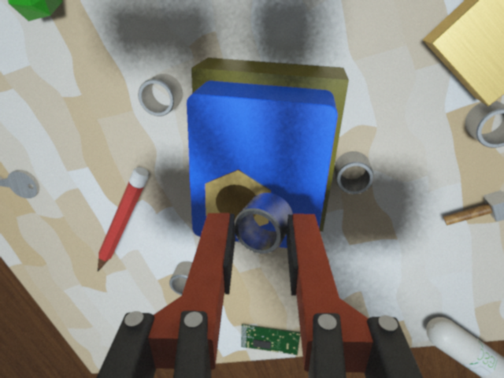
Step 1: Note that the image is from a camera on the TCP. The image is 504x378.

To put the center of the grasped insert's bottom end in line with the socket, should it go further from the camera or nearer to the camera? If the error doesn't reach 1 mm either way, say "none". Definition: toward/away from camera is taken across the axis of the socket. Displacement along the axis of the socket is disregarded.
Further
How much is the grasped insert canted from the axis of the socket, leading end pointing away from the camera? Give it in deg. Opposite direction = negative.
1
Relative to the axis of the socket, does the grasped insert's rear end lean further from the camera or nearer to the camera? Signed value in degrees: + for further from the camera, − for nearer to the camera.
-1
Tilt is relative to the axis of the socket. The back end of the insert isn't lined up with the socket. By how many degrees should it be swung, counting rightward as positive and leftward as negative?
+14°
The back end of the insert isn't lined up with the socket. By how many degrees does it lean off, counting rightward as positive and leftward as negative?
-14°
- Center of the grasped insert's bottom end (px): [270, 214]
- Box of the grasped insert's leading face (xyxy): [248, 192, 292, 235]
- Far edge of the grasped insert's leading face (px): [264, 233]
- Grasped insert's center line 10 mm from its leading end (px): [261, 226]
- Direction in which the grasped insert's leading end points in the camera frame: [0.36, -0.37, 0.85]
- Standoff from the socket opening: 11.4 mm
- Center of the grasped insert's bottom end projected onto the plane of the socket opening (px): [272, 200]
